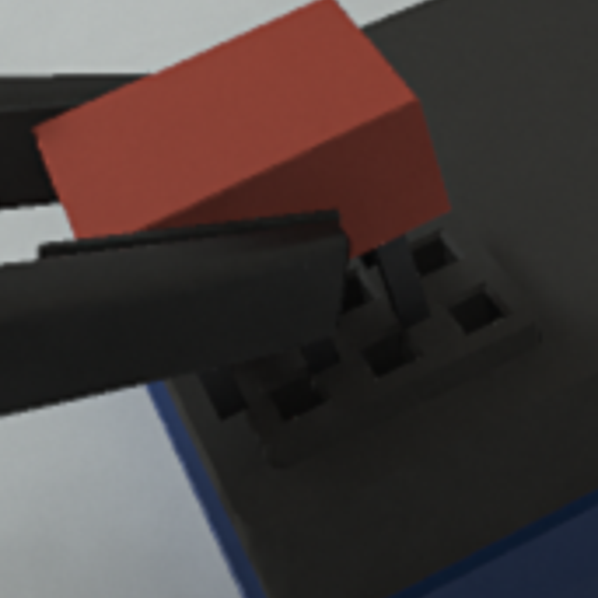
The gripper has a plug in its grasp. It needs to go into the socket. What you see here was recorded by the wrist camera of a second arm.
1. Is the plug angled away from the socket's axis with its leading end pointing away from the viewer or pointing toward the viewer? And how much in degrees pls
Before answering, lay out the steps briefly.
If it were straight, the plug would be seen about 46° from end-on
It's seen about 45° from end-on
Its rear end leans 46 - 45 = 1° toward the viewer, so its leading end points away from the viewer
Answer: Away, 1°

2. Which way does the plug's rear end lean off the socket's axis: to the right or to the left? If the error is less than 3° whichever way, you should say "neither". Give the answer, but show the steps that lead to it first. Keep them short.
Leading end at (304, 327)
30 mm back along its center line: (229, 144)
If it were straight, that would be at (247, 135)
The difference has a component of 19.6 px to the left
At about 9.26 px/mm, that's 19.6 / 9.26 = 2.1 mm
Its rear end leans asin(2.1 / 30) = 4° that way, so its leading end points to the right
Answer: Left

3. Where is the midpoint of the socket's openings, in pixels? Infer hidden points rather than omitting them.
(365, 320)

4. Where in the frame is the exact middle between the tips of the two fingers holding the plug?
(291, 194)

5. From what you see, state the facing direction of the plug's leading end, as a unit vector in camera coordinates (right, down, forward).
[0.24, 0.74, 0.63]

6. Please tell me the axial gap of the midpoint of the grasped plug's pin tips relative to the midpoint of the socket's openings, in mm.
1.2 mm

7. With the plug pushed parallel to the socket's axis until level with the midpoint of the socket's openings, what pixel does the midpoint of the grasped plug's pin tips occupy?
(306, 334)
